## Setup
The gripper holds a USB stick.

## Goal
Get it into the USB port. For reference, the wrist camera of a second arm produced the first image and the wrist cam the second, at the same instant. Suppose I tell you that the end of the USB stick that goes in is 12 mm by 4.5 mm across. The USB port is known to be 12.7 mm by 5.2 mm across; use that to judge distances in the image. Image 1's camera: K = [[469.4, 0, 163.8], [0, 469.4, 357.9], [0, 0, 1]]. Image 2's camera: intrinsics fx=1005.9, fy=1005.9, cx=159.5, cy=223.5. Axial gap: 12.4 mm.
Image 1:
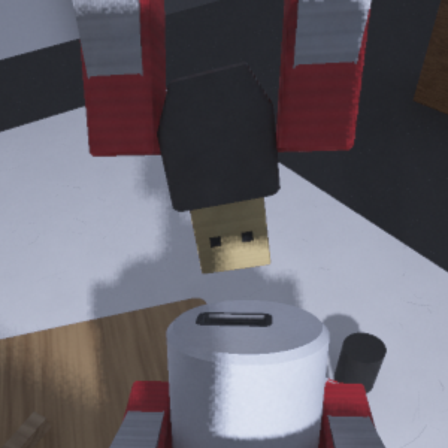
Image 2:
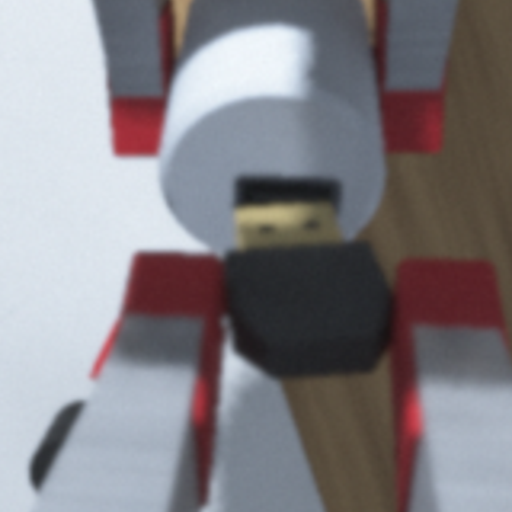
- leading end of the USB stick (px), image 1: (236, 264)
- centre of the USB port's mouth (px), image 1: (233, 319)
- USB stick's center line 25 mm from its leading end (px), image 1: (212, 110)
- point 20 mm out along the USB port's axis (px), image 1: (234, 215)
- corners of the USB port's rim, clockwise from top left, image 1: (203, 314), (266, 315), (266, 324), (200, 323)
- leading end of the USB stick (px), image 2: (282, 221)
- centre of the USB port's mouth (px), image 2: (287, 197)
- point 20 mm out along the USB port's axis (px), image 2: (285, 295)
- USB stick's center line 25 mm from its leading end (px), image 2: (314, 331)
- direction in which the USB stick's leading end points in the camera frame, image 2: [-0.02, -0.45, 0.89]
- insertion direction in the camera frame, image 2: [0.11, -0.62, 0.78]
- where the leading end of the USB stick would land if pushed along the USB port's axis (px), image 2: (283, 164)
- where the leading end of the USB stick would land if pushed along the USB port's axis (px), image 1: (235, 329)
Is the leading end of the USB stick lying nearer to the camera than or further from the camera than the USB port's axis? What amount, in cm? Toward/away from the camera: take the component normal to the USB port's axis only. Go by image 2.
nearer, 0.55 cm
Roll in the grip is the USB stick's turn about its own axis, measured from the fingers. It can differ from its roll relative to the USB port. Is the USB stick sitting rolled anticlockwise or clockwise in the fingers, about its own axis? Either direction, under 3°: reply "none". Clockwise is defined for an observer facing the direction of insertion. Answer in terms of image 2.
none
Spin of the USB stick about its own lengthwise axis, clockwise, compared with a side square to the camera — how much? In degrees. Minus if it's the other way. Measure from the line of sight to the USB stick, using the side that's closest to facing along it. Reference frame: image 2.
14
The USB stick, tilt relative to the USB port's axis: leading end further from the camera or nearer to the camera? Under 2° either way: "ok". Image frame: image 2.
further
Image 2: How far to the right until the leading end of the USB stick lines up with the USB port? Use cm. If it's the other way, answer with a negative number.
0.05
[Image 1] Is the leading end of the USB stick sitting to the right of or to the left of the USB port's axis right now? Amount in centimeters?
right, 0.03 cm
